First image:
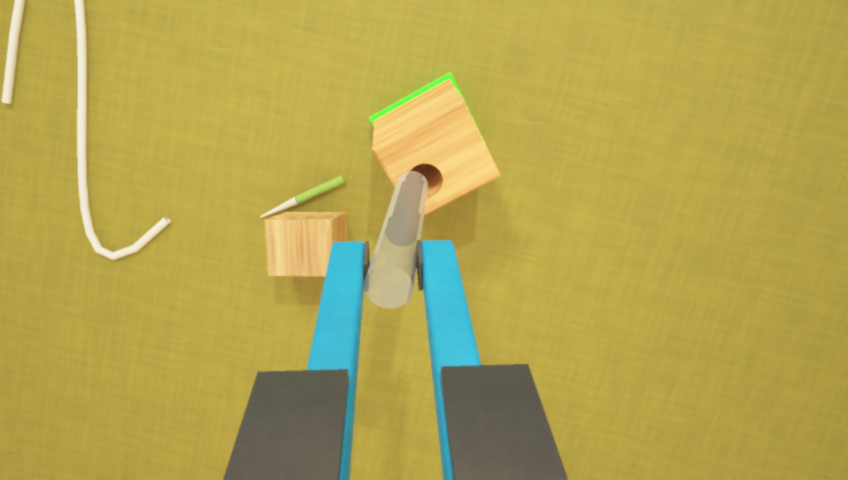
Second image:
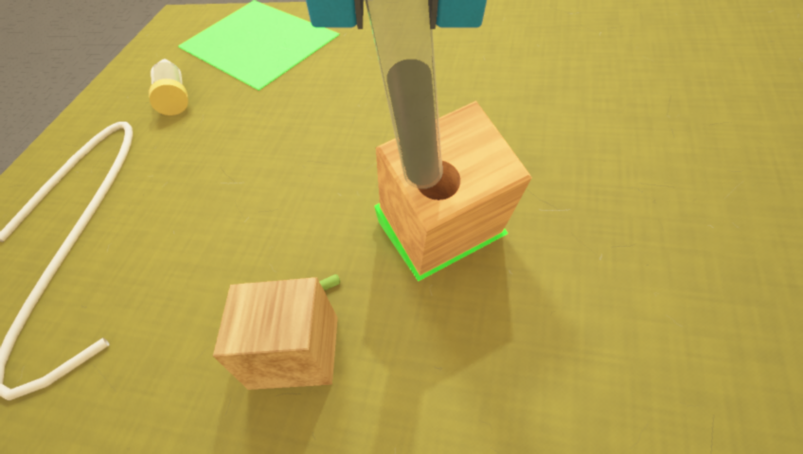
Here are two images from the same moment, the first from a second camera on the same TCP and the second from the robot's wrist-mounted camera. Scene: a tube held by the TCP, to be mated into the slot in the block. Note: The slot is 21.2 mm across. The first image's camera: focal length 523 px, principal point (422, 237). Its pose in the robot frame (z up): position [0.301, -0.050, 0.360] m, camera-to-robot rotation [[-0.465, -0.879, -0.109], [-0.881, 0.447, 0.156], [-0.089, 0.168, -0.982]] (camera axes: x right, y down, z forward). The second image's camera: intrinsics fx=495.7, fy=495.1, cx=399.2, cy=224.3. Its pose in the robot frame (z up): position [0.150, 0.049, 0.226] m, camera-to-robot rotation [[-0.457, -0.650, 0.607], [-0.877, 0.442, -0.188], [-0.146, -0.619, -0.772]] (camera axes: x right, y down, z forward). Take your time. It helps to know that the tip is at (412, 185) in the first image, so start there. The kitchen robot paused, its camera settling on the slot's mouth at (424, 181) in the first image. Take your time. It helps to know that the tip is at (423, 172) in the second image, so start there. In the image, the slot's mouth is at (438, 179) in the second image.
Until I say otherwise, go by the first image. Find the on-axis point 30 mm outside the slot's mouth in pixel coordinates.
(428, 200)
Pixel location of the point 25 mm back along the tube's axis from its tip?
(408, 201)
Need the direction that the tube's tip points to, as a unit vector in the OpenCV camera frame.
[0.06, -0.41, 0.91]
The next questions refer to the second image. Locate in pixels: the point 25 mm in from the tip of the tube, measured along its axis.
(418, 141)
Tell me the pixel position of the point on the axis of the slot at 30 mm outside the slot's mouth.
(443, 145)
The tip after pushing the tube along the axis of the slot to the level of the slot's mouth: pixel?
(422, 180)
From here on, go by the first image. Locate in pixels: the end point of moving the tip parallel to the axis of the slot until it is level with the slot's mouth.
(411, 181)
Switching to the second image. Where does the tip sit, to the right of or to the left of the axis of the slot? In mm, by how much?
7 mm left
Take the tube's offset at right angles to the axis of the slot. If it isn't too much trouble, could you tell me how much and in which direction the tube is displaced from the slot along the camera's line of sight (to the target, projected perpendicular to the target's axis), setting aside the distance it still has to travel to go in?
1 mm toward the camera
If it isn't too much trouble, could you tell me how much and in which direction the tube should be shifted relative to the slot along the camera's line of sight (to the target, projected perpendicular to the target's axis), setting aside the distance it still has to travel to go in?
1 mm away from the camera
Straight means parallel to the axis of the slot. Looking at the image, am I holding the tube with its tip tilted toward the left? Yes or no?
No
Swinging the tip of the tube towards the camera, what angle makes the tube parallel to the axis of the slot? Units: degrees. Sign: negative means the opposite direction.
-1
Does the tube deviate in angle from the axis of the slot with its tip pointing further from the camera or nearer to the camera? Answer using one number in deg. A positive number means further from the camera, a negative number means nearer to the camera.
-1
